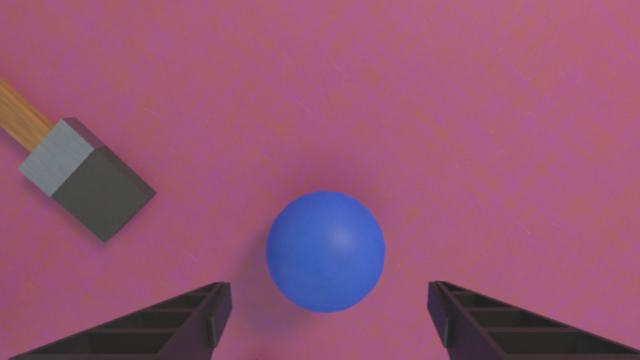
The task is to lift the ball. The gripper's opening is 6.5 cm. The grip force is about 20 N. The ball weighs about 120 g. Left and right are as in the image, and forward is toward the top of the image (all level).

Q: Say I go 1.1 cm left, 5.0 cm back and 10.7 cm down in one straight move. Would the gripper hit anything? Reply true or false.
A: true
